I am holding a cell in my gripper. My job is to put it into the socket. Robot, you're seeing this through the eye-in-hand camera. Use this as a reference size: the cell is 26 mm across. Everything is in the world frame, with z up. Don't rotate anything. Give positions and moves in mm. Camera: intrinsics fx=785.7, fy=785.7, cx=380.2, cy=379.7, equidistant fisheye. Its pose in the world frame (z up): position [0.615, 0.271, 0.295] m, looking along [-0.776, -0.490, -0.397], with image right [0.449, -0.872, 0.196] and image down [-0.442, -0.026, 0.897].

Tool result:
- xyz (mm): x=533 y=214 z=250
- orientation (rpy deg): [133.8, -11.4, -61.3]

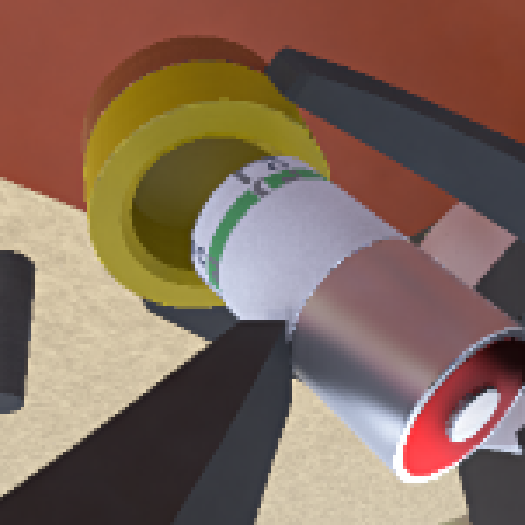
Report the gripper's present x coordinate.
533

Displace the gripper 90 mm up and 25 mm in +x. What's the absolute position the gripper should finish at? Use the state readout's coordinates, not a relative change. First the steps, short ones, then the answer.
Now at x=533 y=214 z=250
Move by x=25 y=0 z=90
x: 533 + 25 = 558
y: 214 + 0 = 214
z: 250 + 90 = 340
=> x=558 y=214 z=340

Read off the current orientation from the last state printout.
[133.8, -11.4, -61.3]
